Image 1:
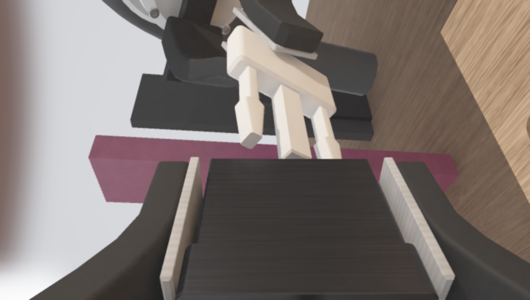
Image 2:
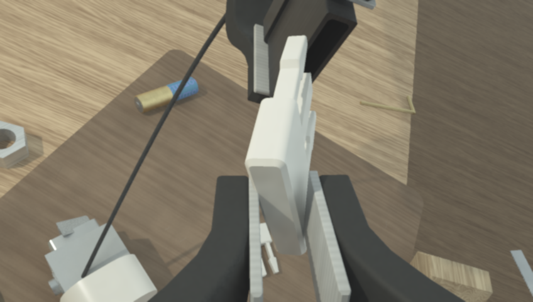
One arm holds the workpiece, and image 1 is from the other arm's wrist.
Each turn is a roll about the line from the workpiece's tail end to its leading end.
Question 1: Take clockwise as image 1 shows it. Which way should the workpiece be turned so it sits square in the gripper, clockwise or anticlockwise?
Anticlockwise

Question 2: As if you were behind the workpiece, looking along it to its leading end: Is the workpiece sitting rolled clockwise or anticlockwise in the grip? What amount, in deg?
Anticlockwise, 13°

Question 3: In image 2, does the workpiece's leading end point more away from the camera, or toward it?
Away
